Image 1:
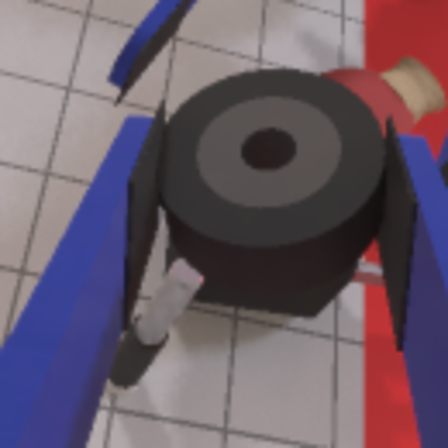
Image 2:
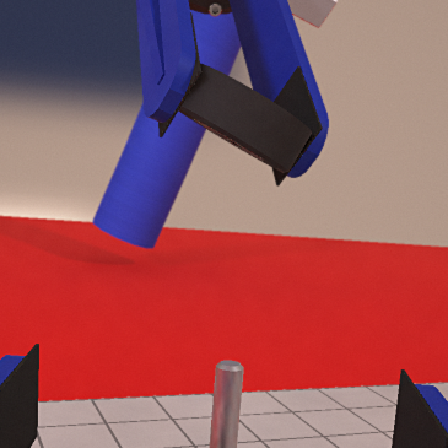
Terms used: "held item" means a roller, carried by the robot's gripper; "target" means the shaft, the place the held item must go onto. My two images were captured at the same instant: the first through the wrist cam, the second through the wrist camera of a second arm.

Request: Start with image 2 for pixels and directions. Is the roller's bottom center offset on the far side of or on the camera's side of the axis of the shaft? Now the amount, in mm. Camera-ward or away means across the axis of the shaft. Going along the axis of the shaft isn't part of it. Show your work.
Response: Image 2: bottom at (229, 140), shaft at (230, 363)
Image 1: bottom at (275, 201), shaft at (188, 272)
Let g be the gap along the axis, d the offset away from image 2's camera, and s the offset to the right in image 2
s ≈ -4.5 mm
In image 2 it looks 50.9 mm out along the axis: 0.96 g + 0.28 d = 50.9
In image 1 it looks 14.6 mm out along the axis: 0.47 g - 0.88 d - 0.02 s = 14.6
Solving: g = 50.0 mm, d = 10.2 mm
=> Far side, 10.2 mm
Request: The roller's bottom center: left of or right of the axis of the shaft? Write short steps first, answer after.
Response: Bottom at (229, 140), shaft at (230, 363)
Gap along the axis ≈ 50.1 mm
Pushed straight on, it lands at (211, 349)
Its miss has a component of 19.3 px left
Scale that way ≈ 4.27 px/mm
Offset = 19.3 / 4.27 = 4.5 mm
=> Left
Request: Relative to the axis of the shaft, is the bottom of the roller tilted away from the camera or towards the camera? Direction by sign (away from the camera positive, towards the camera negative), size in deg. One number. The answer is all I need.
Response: -2
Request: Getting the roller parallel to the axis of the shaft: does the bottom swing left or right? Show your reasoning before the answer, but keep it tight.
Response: Bottom at (229, 140)
10 mm back along its center line: (251, 102)
If it were straight, that would be at (232, 96)
The difference has a component of 18.9 px right
At about 4.34 px/mm, that's 18.9 / 4.34 = 4.4 mm
Its top leans asin(4.4 / 10) = 26° that way, so its bottom points left
=> Right
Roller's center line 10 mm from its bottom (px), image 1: (269, 154)
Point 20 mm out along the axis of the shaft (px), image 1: (219, 224)
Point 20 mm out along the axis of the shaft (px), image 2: (237, 276)
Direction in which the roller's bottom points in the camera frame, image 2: [-0.51, 0.86, 0.11]
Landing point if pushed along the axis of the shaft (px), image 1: (182, 330)
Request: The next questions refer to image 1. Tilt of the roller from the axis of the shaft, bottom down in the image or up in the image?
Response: Down
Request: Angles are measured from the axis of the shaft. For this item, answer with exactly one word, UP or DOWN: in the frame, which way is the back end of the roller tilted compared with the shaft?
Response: UP
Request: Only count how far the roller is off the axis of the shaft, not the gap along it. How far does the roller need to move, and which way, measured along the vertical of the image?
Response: 11.0 mm toward the top
